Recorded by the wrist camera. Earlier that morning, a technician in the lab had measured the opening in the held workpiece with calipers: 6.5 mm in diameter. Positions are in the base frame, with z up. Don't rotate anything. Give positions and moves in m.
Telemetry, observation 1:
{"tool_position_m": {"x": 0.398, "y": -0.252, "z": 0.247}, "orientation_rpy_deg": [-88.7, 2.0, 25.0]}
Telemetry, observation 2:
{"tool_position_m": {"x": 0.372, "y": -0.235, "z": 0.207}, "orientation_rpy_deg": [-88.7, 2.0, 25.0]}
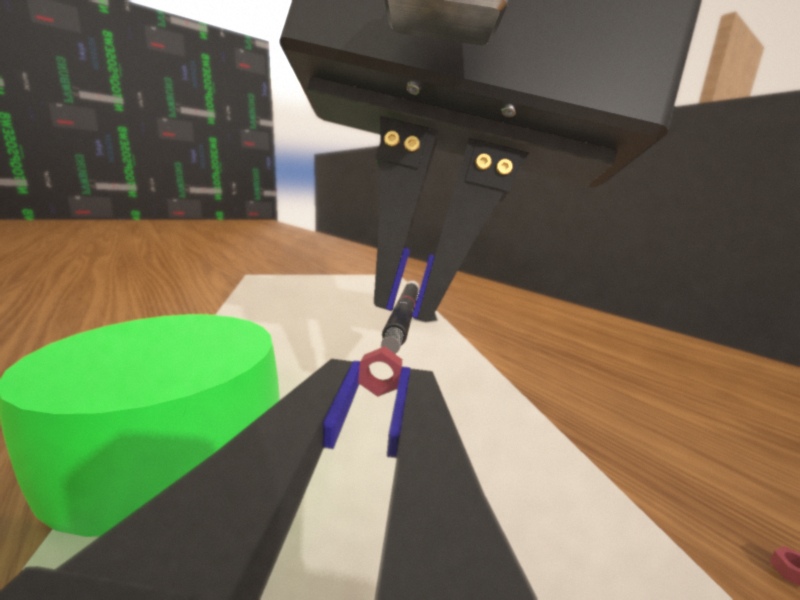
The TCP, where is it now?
{"x": 0.372, "y": -0.235, "z": 0.207}
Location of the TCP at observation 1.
{"x": 0.398, "y": -0.252, "z": 0.247}
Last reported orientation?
[-88.7, 2.0, 25.0]
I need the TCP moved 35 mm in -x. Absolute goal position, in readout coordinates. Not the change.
{"x": 0.337, "y": -0.235, "z": 0.207}
